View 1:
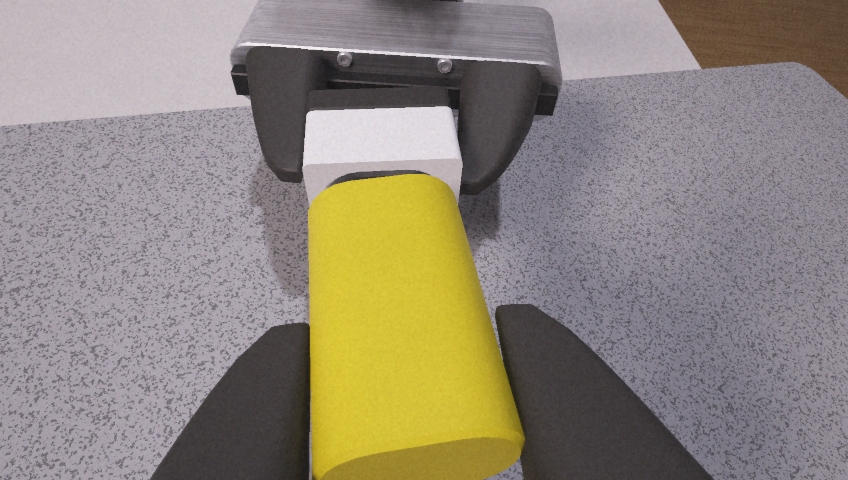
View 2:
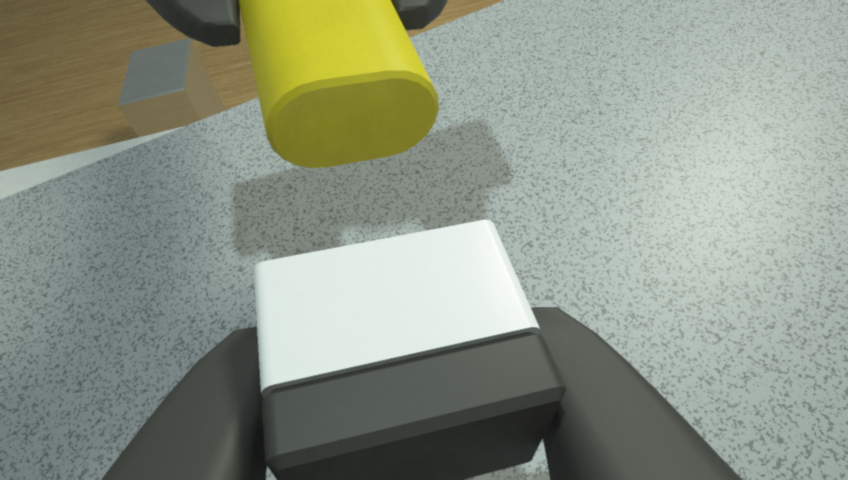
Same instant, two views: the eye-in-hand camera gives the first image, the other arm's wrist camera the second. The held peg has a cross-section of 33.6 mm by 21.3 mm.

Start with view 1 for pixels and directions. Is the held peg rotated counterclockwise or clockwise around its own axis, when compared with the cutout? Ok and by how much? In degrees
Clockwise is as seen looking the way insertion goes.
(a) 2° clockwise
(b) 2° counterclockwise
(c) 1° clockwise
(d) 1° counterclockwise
b
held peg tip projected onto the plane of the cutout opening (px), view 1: (378, 142)
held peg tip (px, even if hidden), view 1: (382, 210)
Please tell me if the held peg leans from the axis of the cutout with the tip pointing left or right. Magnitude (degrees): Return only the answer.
left, 4°
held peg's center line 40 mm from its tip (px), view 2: (317, 11)
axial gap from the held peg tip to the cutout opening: 23.3 mm
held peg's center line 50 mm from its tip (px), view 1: (414, 418)
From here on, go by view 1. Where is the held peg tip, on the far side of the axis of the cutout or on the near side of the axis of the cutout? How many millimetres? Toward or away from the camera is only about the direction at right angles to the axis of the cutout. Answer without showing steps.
near side, 21.6 mm
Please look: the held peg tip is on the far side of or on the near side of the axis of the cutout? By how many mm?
near side, 21.6 mm
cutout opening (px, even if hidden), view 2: (382, 290)
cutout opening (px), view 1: (384, 201)
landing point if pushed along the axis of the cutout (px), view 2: (380, 214)
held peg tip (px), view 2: (357, 125)
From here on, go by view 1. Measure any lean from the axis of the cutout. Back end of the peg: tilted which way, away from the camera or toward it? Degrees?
Toward the camera, 4°
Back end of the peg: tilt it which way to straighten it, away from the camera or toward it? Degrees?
Away from the camera, 4°
